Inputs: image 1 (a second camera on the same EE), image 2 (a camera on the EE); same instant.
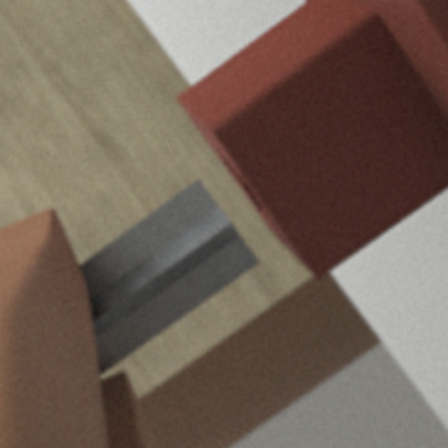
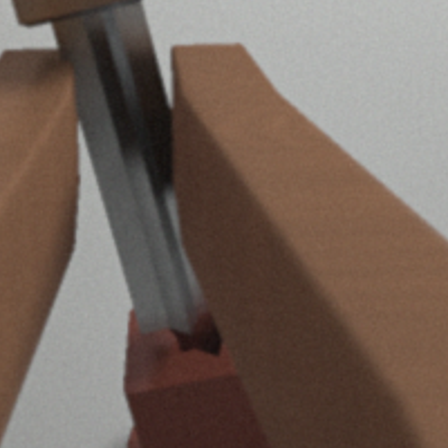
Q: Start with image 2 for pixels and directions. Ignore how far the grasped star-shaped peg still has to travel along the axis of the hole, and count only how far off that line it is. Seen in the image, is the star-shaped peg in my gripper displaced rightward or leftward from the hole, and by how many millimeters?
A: Leftward, 2.4 mm
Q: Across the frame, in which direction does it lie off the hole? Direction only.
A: left
